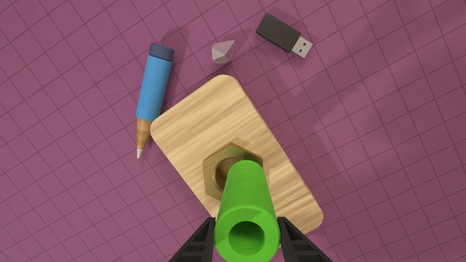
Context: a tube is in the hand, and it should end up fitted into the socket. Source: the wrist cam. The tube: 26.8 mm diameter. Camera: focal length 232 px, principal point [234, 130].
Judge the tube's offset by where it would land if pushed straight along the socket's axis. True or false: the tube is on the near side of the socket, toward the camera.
True
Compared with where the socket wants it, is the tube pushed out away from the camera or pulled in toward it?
Pulled in
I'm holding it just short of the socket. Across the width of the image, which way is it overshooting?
To the right.
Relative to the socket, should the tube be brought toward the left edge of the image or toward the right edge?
It should be brought toward the left edge.
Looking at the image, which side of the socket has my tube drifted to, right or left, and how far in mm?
Right, 9 mm
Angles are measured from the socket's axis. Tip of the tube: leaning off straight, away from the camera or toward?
Away
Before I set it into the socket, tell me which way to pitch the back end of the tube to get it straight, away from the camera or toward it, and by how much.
Away from the camera by 5.3°
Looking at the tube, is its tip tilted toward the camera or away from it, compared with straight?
away
